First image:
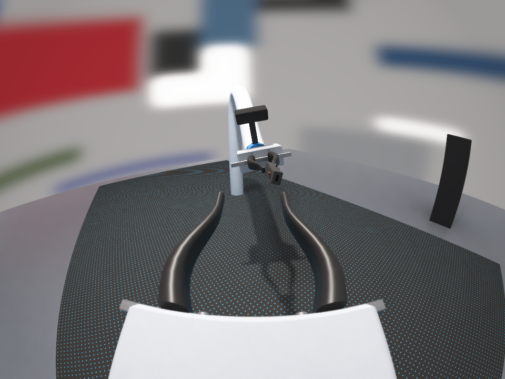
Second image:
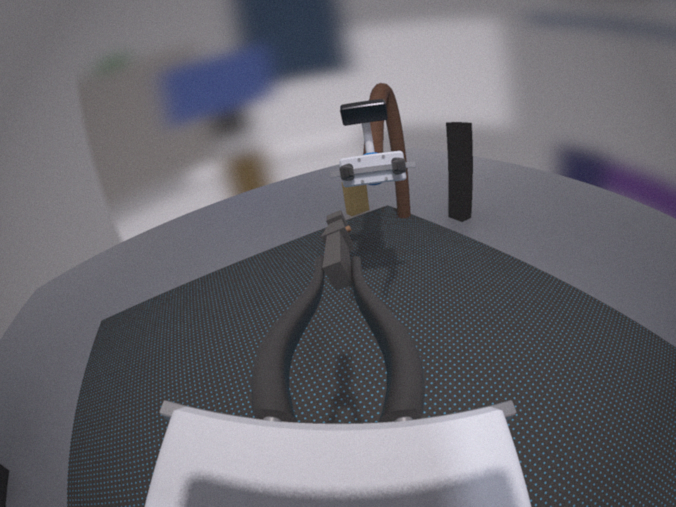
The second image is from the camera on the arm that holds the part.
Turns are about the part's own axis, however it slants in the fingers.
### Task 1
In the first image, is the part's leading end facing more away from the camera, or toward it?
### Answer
Toward
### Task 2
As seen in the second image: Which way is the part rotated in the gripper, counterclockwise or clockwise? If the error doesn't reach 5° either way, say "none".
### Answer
Counterclockwise
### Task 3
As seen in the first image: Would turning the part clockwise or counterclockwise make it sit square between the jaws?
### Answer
Counterclockwise
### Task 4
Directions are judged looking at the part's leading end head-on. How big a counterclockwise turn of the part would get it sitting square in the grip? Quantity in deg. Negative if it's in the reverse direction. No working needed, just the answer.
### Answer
+24
